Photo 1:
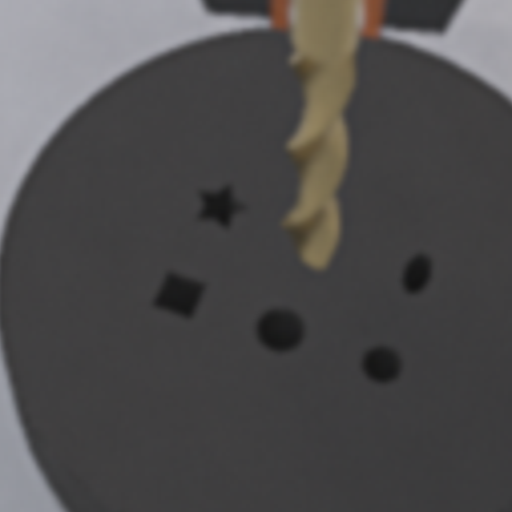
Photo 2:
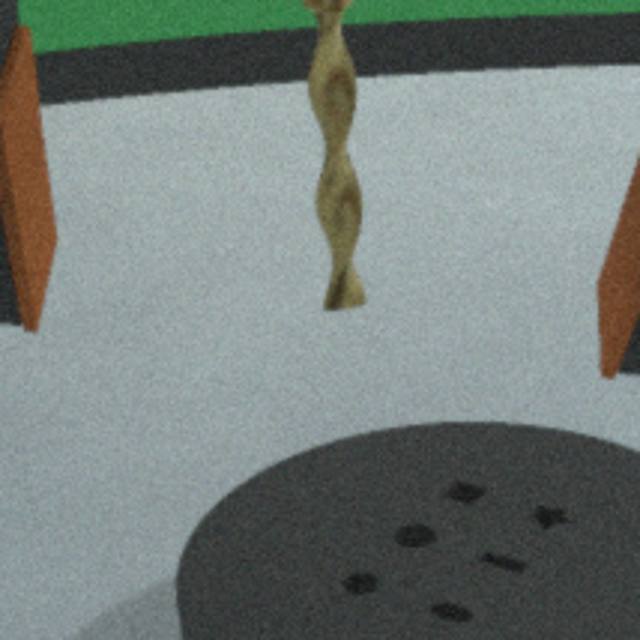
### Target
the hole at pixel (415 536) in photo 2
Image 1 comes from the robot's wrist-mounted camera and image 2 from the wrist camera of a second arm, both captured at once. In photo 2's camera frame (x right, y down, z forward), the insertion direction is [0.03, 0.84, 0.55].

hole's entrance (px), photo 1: (280, 329)
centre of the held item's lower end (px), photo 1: (308, 247)
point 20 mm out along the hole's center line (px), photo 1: (283, 267)
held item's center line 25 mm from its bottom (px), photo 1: (316, 144)
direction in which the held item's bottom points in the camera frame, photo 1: [-0.11, 0.45, 0.89]
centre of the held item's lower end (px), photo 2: (344, 305)
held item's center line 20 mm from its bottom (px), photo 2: (337, 181)
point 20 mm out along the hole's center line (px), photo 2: (411, 429)
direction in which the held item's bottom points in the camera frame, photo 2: [0.03, 0.84, 0.55]
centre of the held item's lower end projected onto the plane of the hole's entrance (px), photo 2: (359, 540)
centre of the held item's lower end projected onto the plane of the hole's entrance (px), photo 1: (298, 383)
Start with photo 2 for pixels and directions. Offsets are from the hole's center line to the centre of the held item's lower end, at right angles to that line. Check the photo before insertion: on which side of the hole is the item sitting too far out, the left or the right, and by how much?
The left, 9.3 mm
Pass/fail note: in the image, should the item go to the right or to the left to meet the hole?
To the right
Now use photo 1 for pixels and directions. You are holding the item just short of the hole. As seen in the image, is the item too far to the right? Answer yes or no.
Yes
